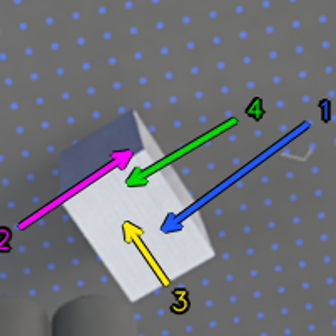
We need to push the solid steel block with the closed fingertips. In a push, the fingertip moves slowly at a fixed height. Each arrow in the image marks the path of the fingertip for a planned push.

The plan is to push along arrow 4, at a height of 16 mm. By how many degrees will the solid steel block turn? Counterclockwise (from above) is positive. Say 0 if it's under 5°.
22
